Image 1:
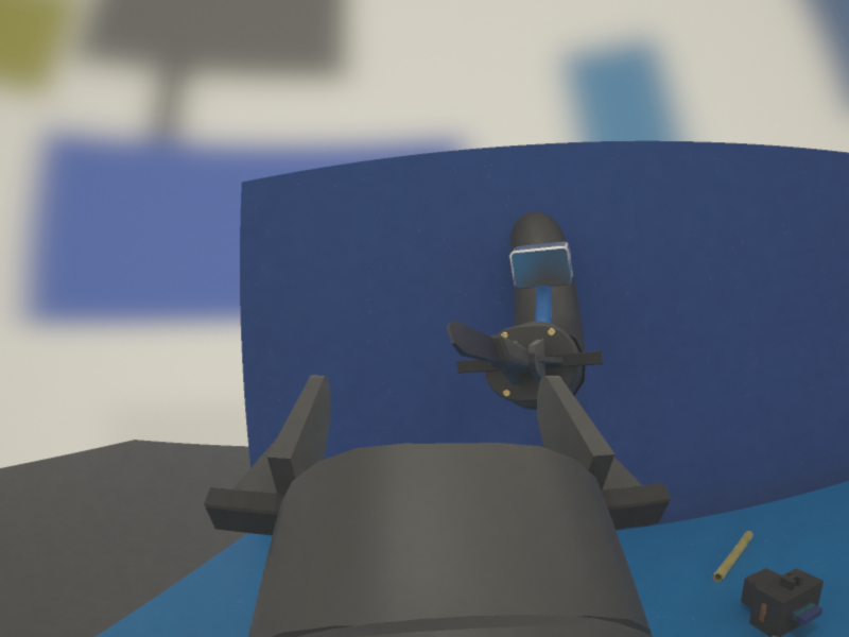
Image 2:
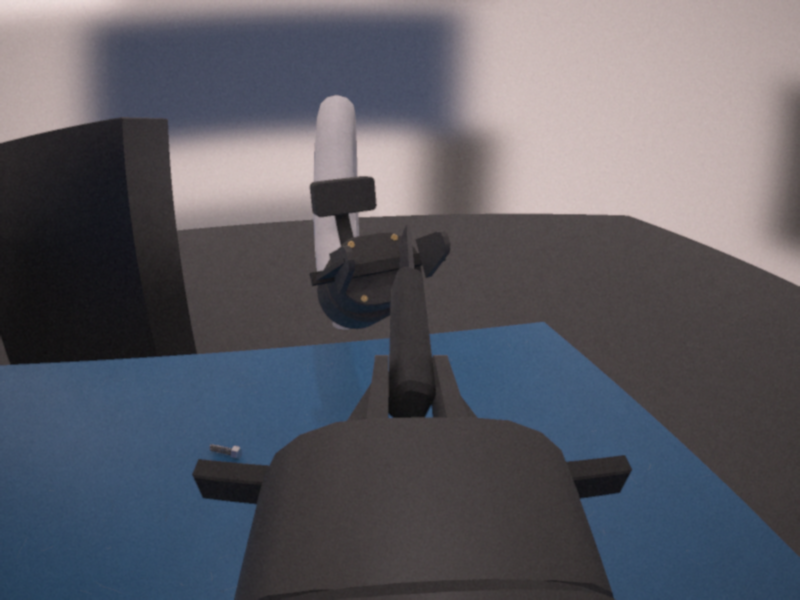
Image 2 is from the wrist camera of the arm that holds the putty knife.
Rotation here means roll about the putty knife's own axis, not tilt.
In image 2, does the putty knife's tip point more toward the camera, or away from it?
Away

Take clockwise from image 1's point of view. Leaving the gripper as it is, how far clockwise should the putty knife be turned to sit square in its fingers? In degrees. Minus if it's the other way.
17.6
